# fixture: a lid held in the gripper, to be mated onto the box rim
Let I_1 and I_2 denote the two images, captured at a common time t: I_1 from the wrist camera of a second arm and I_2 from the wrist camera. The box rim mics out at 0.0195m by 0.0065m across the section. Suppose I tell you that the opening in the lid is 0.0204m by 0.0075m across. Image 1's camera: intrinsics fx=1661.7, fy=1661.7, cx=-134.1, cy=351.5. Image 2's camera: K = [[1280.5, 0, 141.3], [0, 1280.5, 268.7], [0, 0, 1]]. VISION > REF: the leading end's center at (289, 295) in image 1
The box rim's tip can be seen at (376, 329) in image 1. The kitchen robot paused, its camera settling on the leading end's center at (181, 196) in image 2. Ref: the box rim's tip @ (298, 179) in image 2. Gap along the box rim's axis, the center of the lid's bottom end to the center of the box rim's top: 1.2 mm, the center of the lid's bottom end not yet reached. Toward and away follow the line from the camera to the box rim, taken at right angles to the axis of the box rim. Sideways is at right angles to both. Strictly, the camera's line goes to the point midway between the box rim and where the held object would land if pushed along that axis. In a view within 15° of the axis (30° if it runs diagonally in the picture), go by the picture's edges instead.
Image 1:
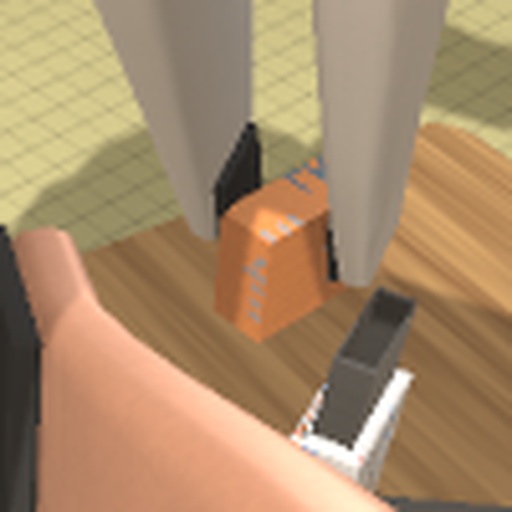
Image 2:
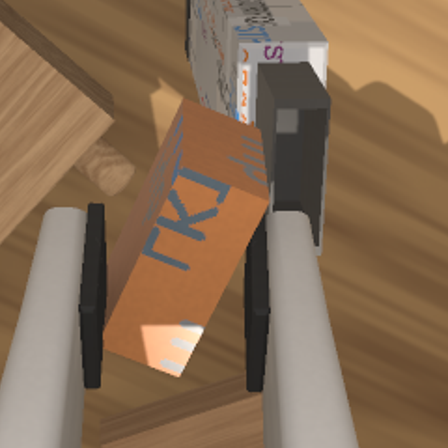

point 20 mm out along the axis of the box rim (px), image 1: (408, 226)
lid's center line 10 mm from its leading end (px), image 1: (295, 246)
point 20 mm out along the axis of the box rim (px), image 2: (327, 246)
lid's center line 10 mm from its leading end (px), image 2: (181, 233)
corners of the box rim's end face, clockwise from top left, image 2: (274, 99), (331, 98), (321, 255), (267, 256)
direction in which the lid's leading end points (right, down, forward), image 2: [0.03, -0.46, 0.89]
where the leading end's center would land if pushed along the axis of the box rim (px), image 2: (181, 192)
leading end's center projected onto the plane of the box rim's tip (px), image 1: (287, 301)

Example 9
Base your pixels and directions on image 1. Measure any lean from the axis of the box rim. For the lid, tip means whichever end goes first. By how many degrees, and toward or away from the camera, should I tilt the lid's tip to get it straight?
3 degrees, toward the camera.

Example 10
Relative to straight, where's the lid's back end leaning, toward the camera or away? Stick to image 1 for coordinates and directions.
It's leaning toward the camera.

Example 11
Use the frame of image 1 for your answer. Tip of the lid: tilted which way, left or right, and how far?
5° to the right

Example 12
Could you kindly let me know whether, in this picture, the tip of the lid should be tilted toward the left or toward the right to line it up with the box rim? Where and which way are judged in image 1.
The tip should be tilted toward the left.

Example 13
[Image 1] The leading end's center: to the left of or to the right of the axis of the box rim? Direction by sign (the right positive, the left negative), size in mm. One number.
-13.7

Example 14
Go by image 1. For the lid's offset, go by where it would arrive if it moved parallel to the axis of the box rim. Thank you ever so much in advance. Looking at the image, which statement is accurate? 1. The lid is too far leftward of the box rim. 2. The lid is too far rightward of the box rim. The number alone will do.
1

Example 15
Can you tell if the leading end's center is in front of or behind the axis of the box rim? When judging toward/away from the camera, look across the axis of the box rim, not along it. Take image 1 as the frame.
behind

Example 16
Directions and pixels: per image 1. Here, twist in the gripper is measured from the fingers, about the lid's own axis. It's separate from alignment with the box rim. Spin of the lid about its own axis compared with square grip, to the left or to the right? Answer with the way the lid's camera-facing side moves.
left

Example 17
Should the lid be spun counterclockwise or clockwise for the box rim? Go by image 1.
Counterclockwise

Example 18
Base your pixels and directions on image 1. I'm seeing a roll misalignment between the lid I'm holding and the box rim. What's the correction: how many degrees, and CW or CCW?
23° CCW
